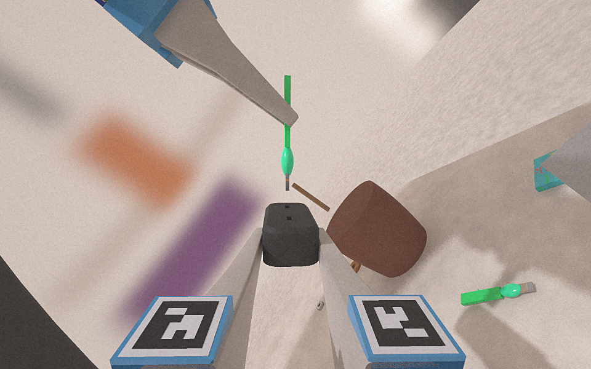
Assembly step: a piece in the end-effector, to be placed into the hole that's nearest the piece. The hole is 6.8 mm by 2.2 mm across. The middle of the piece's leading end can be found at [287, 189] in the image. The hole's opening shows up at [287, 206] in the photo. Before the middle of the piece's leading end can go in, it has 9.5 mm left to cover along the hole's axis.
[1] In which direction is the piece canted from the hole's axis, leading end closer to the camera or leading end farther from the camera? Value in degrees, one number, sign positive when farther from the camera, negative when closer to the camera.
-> 0

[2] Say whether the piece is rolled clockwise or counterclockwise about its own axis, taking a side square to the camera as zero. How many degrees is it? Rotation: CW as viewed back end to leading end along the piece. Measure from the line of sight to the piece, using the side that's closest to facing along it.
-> Hard to tell from this view: somewhere between 13° clockwise and 26° counterclockwise. I'd look again from closer, or from another side.

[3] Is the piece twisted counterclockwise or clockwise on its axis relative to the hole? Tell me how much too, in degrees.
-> Hard to tell from this view: somewhere between 33° clockwise and 6° counterclockwise. I'd look again from closer, or from another side.

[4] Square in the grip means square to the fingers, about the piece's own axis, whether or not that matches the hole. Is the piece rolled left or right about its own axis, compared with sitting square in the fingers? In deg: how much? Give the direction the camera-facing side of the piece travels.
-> Hard to tell from this view: probably between 31° left and 9° right. A closer look or another angle would help.

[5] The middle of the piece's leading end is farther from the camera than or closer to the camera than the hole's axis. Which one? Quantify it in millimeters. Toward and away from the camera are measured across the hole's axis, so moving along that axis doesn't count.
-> Can't tell exactly from this view: probably between 7.0 mm closer and 4.0 mm farther. I'd look again from closer, or from another side.
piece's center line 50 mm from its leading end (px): [287, 94]
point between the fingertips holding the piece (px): [294, 123]
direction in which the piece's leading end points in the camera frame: [-0.01, 0.99, 0.16]
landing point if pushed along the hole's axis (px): [287, 206]
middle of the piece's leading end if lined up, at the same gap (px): [287, 189]
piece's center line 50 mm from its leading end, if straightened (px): [287, 94]
